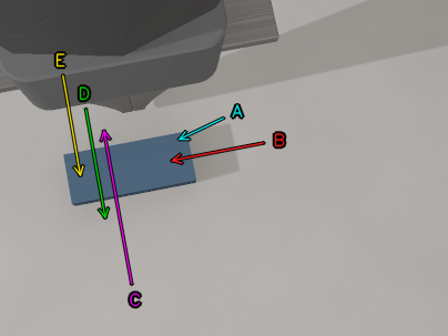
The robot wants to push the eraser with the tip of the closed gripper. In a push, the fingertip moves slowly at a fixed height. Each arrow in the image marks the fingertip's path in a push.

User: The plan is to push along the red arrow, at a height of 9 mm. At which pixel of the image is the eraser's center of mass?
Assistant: (130, 169)

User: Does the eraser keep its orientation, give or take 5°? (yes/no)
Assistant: yes
